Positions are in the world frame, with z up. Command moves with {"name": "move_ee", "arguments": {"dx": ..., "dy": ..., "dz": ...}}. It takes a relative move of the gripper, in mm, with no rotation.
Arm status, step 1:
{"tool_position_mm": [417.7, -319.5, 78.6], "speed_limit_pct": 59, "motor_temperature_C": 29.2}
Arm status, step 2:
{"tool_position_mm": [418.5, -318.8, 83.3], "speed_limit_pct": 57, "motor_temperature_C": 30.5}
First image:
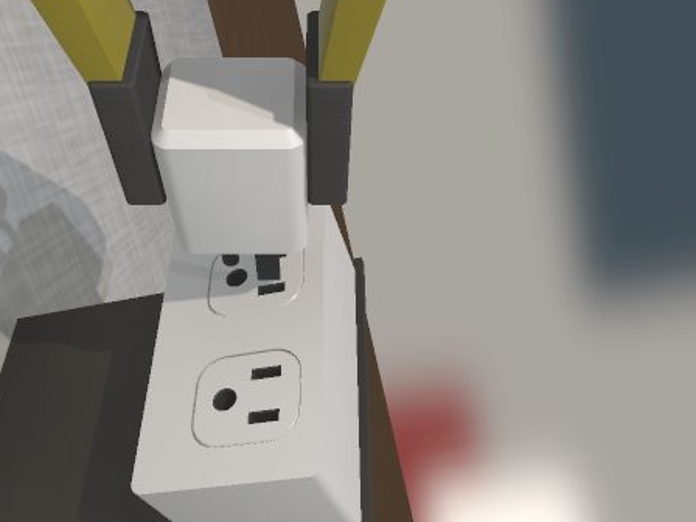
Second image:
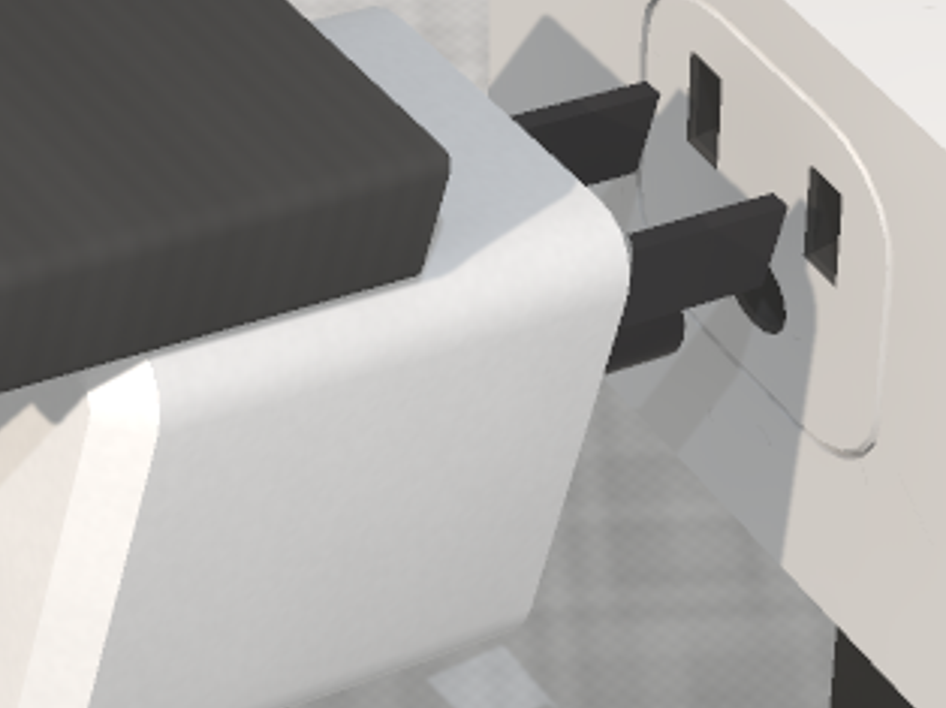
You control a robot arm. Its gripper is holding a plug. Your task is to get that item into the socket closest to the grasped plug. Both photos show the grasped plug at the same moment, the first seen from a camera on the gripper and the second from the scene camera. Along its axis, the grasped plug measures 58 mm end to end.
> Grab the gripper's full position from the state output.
[418.5, -318.8, 83.3]

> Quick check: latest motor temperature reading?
30.5 C

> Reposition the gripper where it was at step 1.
{"name": "move_ee", "arguments": {"dx": -0.8, "dy": -0.7, "dz": -4.7}}

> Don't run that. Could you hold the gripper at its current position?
{"name": "move_ee", "arguments": {"dx": 0.0, "dy": 0.0, "dz": 0.0}}
